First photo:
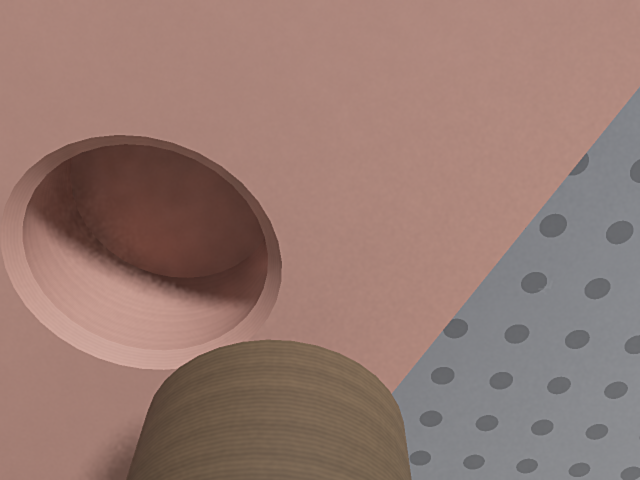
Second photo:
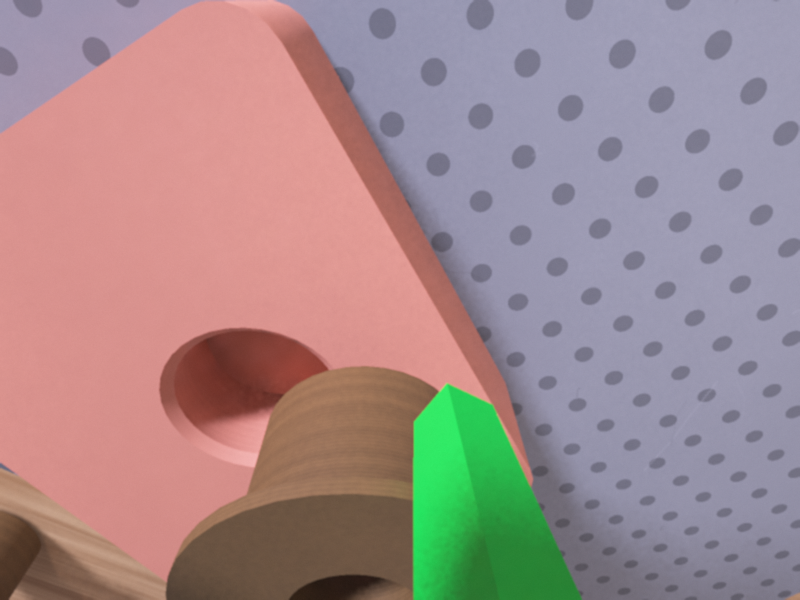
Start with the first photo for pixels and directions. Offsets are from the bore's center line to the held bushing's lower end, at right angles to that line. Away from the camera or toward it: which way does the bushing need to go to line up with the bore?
toward
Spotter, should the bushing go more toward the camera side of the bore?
Yes
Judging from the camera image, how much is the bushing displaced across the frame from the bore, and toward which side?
21 mm toward the right
